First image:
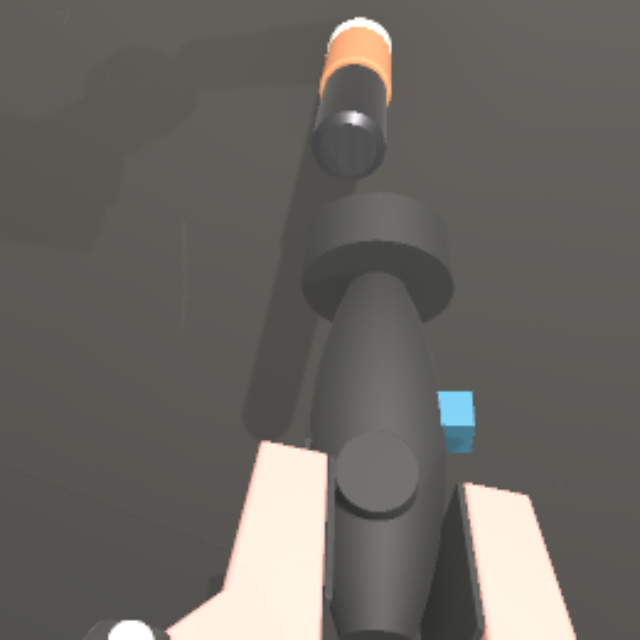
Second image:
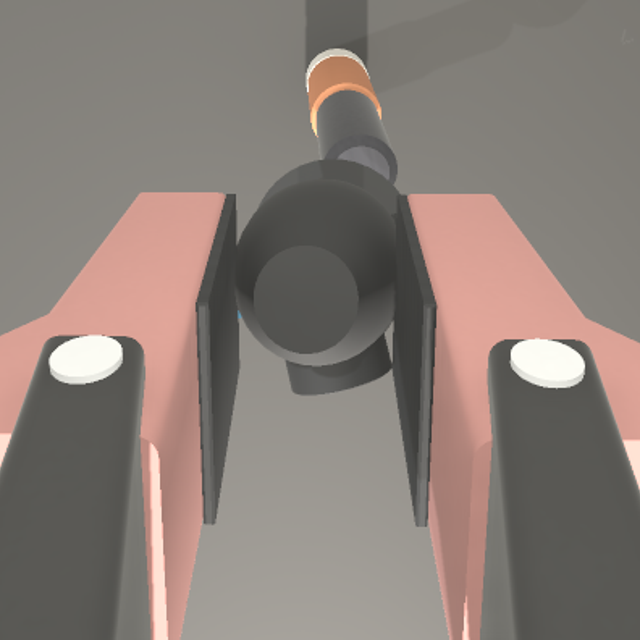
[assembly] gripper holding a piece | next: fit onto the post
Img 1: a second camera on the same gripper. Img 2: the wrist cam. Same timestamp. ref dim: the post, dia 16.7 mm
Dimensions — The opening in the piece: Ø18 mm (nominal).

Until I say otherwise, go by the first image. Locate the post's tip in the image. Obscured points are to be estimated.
(348, 150)
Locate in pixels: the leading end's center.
(377, 240)
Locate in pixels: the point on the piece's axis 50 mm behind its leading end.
(376, 507)
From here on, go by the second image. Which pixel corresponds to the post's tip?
(360, 173)
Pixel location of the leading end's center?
(335, 236)
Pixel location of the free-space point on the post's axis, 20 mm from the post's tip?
(370, 212)
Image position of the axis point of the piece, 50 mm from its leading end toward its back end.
(317, 274)
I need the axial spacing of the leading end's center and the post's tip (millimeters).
34.2 mm
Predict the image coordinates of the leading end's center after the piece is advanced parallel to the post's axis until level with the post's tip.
(325, 165)
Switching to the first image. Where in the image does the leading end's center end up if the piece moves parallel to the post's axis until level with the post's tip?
(379, 166)
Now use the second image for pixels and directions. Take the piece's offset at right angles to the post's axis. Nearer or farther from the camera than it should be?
nearer
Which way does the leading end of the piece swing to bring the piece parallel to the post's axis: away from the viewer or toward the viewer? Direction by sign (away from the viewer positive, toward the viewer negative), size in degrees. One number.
-22
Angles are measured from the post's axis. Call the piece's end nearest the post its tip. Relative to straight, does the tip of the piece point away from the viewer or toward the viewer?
away
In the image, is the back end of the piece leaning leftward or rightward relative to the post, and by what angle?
Leftward, 2°
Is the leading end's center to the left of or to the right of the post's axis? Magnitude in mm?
left, 7.1 mm
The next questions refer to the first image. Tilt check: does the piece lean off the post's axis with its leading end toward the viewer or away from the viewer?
toward
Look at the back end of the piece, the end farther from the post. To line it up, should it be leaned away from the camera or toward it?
Toward it
